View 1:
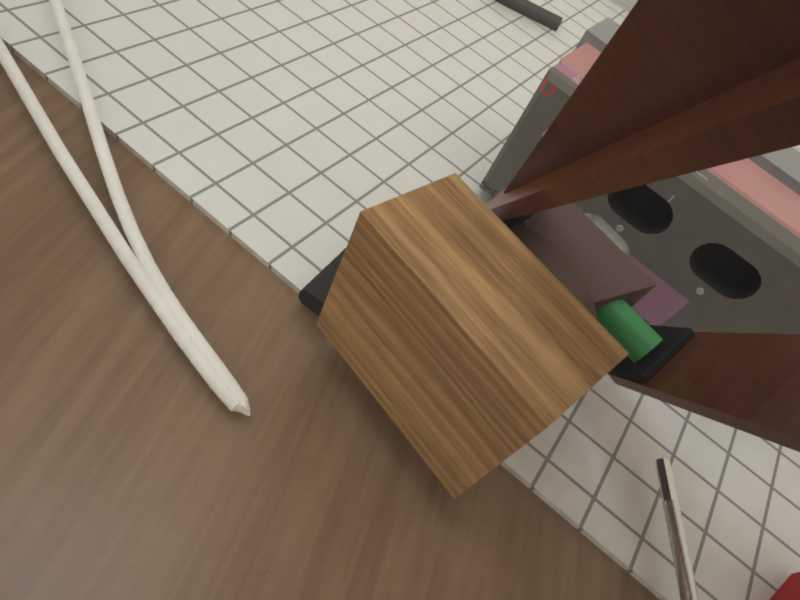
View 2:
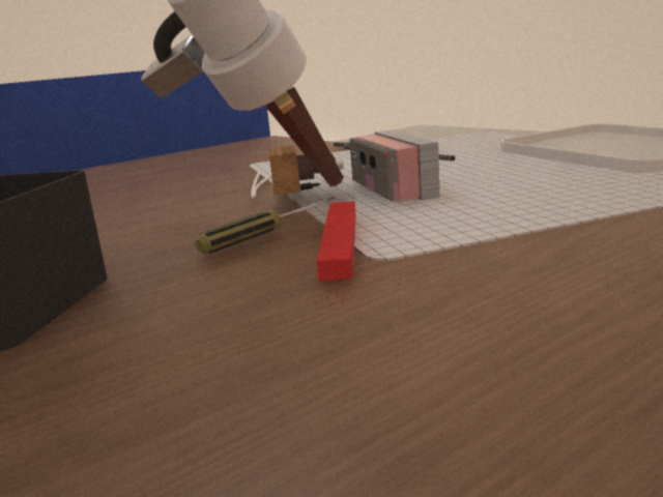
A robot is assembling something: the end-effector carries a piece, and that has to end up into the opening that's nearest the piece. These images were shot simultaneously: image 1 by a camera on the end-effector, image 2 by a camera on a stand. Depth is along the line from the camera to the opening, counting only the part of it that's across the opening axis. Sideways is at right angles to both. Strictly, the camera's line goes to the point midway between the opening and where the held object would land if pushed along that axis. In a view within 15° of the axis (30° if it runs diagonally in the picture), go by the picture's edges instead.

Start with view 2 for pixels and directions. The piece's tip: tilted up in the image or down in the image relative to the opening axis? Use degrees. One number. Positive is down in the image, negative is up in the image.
1.1
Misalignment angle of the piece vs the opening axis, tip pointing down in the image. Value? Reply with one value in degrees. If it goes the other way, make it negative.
1.1
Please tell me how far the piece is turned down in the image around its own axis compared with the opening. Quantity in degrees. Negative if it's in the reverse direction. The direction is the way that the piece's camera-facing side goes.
0.2
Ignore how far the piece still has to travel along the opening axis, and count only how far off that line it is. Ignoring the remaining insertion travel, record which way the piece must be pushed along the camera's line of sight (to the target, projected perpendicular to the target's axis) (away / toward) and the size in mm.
Toward, 2.0 mm
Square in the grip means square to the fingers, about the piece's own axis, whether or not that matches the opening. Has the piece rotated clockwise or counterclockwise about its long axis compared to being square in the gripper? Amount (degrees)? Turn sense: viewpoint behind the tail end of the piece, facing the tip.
counterclockwise, 20.0°
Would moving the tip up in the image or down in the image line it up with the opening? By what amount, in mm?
up, 1.9 mm
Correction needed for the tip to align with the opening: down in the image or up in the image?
up
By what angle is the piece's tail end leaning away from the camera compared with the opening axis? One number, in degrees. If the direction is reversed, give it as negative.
10.6
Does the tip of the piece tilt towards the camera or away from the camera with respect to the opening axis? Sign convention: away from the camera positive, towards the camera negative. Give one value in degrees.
-10.6
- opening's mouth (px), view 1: (639, 206)
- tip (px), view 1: (601, 242)
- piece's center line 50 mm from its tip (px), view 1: (467, 328)
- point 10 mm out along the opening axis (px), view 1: (626, 223)
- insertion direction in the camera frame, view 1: [0.59, -0.51, 0.63]
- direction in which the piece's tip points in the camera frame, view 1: [0.72, -0.39, 0.58]
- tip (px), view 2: (342, 162)
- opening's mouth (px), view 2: (362, 158)
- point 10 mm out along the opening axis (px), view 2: (352, 159)
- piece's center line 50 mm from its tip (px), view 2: (288, 169)
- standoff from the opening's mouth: 19.8 mm
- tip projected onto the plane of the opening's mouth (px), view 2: (362, 160)
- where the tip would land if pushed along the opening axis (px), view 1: (629, 208)
